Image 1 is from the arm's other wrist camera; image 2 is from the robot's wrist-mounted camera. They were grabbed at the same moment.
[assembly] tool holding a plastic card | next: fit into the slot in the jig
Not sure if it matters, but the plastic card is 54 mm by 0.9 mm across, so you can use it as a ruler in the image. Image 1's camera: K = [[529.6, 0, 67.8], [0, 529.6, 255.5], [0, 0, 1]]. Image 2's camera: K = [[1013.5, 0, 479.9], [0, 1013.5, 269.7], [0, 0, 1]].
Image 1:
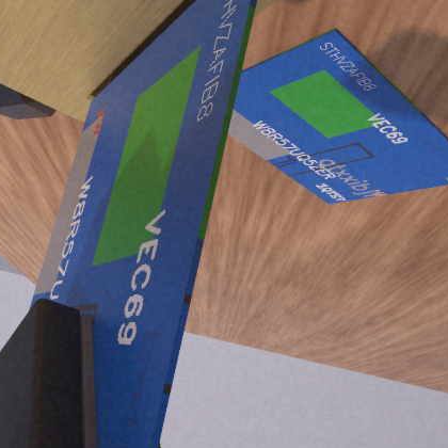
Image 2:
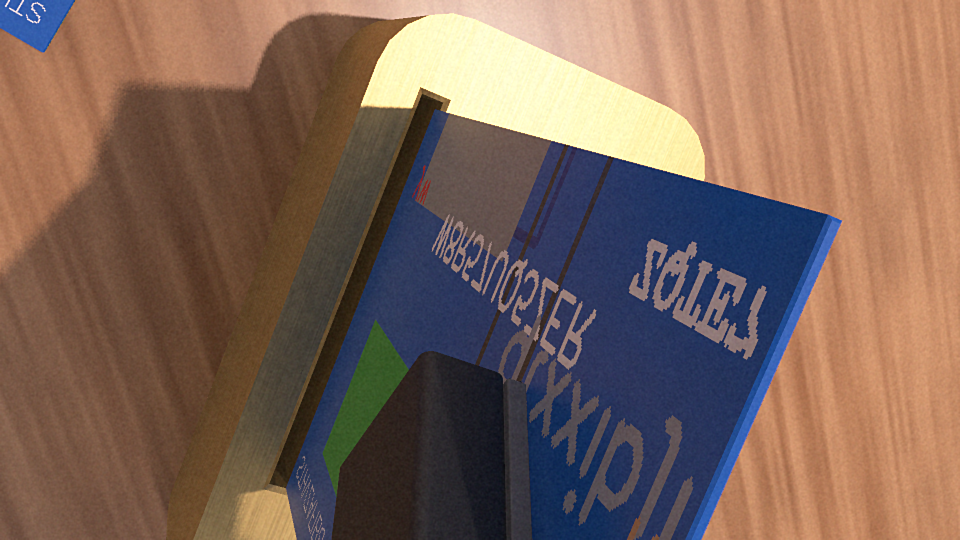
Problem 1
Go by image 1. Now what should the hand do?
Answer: It's lined up and straight, so guide it straight in.
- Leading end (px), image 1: (157, 40)
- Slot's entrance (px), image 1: (162, 36)
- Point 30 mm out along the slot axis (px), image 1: (120, 190)
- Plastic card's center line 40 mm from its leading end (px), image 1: (99, 253)
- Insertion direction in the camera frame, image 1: [0.27, -0.93, 0.24]
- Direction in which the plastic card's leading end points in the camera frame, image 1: [0.27, -0.93, 0.24]
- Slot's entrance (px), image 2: (355, 297)
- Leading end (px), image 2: (361, 303)
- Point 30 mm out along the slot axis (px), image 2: (399, 365)
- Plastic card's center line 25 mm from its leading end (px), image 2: (398, 358)
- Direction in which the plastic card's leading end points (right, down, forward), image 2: [-0.27, -0.21, 0.94]
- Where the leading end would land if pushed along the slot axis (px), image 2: (360, 300)
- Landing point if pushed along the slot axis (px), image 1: (159, 33)
